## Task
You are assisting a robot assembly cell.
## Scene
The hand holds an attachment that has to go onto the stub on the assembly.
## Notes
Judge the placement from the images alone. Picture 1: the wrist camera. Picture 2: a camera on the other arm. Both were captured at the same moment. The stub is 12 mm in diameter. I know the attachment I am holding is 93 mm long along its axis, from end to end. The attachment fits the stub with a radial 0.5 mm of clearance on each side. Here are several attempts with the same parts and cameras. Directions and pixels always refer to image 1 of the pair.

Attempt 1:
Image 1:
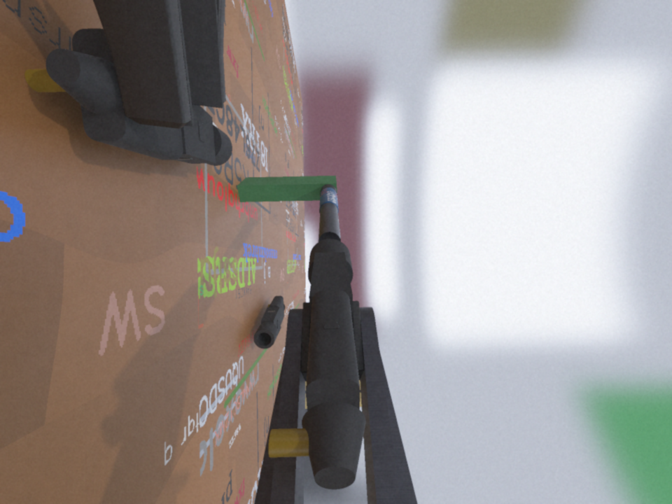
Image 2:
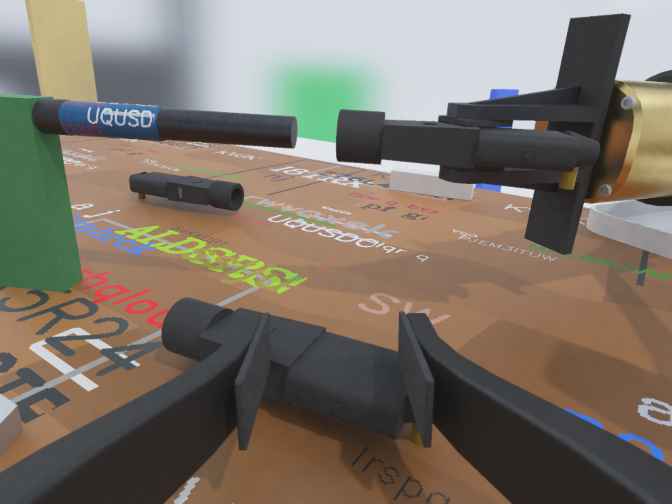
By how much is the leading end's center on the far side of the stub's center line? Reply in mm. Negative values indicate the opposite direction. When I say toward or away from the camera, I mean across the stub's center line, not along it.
0.0
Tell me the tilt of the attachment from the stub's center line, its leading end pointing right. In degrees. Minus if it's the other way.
0.0
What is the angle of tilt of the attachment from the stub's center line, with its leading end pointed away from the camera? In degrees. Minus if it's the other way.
0.0
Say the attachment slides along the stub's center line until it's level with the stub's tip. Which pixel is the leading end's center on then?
[329, 242]
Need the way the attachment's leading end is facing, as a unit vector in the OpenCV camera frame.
[-0.02, -0.45, 0.89]

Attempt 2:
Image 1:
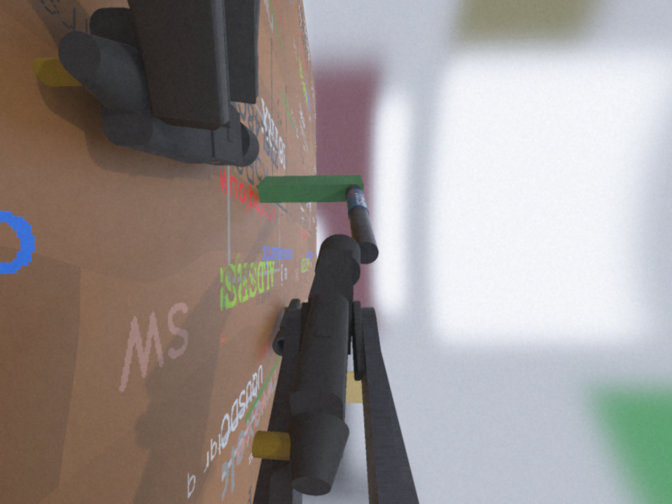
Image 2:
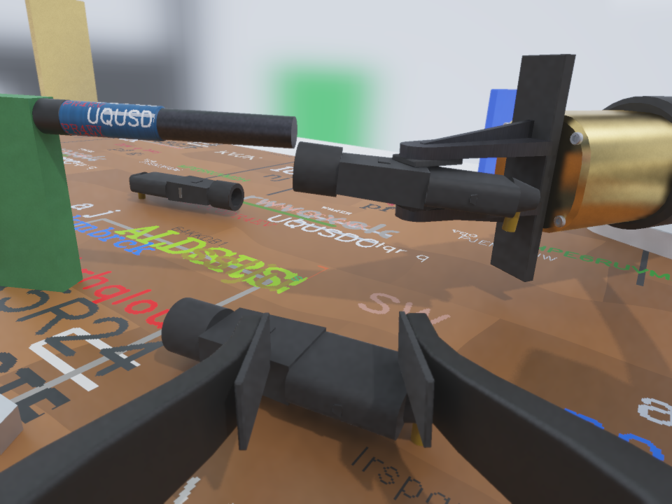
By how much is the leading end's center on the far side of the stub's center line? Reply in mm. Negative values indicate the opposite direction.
-3.0
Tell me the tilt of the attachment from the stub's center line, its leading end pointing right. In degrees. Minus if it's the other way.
+4.6
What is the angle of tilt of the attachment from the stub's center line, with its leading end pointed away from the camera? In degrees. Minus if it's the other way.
-2.3
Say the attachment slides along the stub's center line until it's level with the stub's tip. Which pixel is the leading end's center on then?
[339, 250]
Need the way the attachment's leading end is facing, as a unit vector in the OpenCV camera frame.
[0.08, -0.50, 0.86]

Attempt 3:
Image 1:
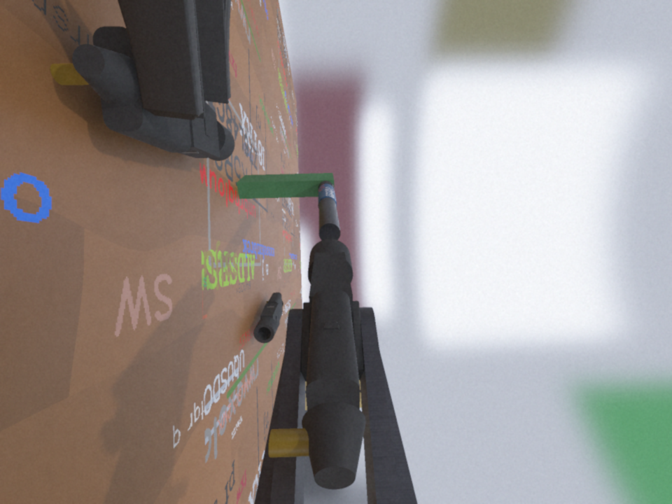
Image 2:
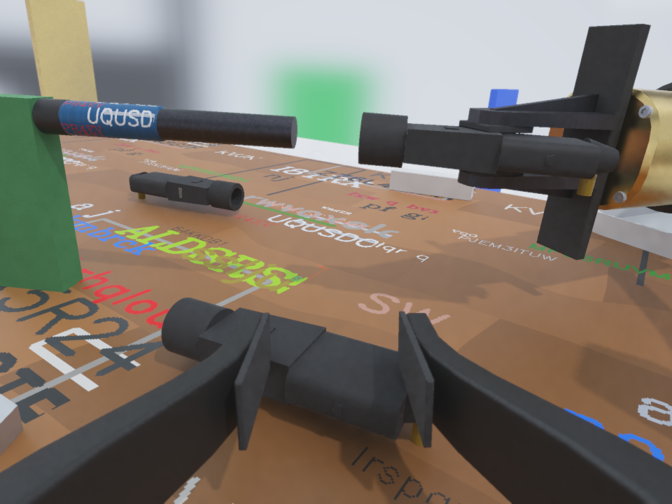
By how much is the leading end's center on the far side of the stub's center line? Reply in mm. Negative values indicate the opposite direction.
+1.8
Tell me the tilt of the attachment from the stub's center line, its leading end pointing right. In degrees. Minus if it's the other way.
+1.2
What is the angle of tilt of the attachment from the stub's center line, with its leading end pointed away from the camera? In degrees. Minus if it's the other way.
-0.3
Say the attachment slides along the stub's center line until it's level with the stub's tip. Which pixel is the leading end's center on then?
[328, 236]
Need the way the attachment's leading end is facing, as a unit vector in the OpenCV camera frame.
[-0.02, -0.45, 0.89]

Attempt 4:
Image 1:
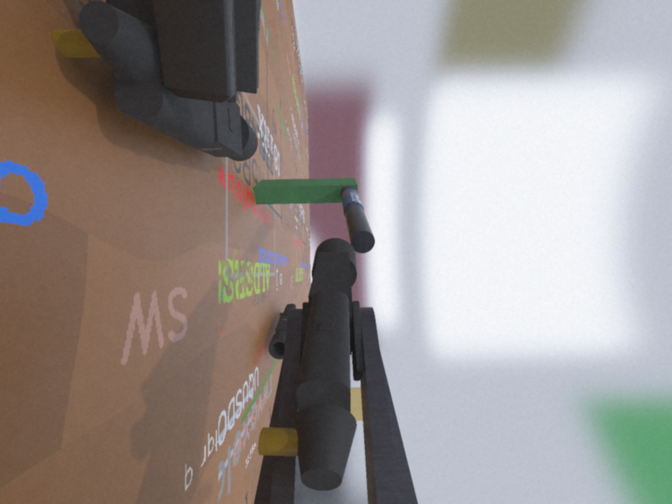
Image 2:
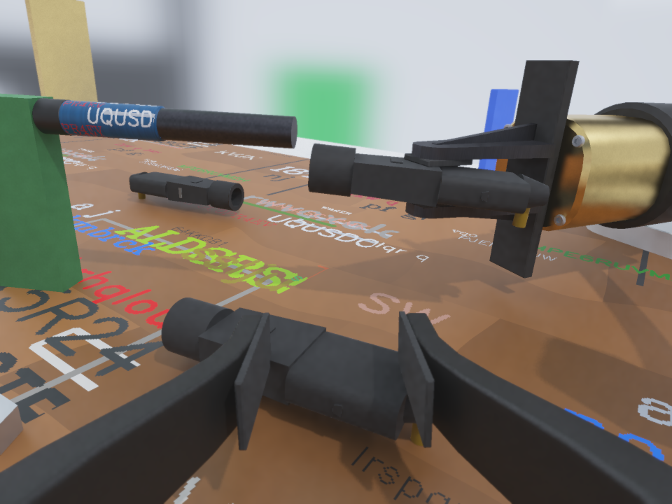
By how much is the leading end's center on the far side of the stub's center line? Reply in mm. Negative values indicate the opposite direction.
+2.0
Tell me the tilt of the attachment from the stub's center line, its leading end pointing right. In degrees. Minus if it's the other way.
+3.6
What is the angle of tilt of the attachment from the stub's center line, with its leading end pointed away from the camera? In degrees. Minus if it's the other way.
-2.1
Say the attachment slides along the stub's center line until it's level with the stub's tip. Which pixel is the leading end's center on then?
[334, 250]
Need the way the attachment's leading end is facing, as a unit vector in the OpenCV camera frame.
[0.04, -0.46, 0.89]

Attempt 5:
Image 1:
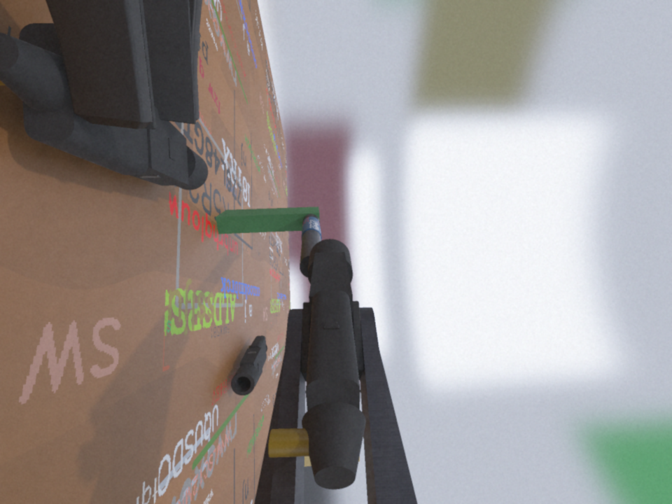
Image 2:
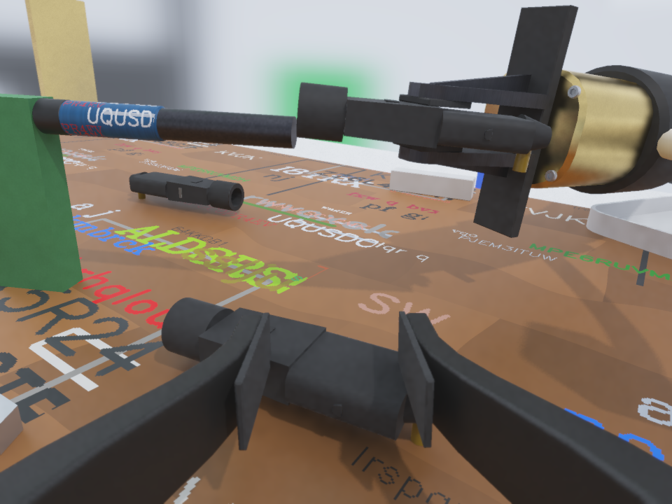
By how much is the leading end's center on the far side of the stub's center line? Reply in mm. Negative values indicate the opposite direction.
-5.0
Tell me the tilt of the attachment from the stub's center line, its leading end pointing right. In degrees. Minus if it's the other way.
+3.7
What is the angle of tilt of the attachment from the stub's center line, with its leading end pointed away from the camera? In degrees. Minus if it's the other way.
-7.7
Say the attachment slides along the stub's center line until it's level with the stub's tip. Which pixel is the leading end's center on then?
[329, 255]
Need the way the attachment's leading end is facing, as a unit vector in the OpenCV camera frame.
[-0.02, -0.45, 0.89]
